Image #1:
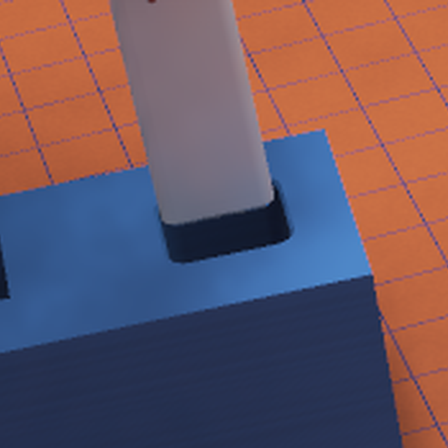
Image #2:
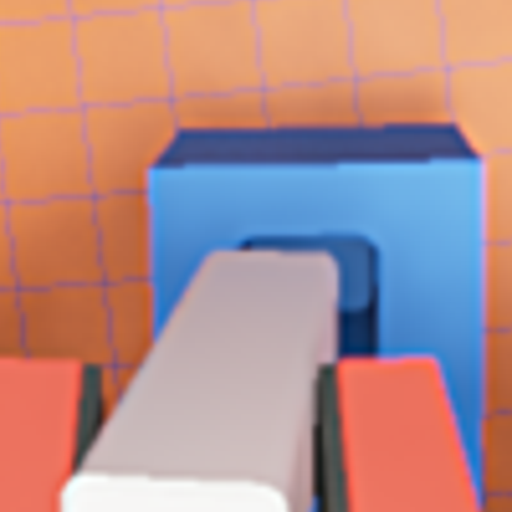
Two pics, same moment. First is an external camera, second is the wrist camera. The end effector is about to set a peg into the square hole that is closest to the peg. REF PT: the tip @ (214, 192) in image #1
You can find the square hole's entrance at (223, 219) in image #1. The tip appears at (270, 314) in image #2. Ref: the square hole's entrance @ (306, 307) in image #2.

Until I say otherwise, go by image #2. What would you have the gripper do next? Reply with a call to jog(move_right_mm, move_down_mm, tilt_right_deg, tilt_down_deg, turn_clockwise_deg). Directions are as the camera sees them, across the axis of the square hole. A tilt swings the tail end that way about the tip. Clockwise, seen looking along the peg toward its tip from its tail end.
jog(3.9, -0.4, 3, -1, -1)
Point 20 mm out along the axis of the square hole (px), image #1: (194, 78)
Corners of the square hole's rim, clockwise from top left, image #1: (155, 201), (274, 176), (293, 238), (170, 264)
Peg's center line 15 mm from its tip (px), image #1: (190, 85)
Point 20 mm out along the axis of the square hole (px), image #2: (303, 359)
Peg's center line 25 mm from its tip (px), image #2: (244, 387)
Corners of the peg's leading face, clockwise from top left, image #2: (210, 255), (330, 257), (329, 371), (211, 368)
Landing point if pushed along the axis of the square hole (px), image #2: (271, 310)
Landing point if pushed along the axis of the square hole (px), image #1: (217, 204)

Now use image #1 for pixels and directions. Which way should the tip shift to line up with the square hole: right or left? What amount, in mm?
0.4 mm right
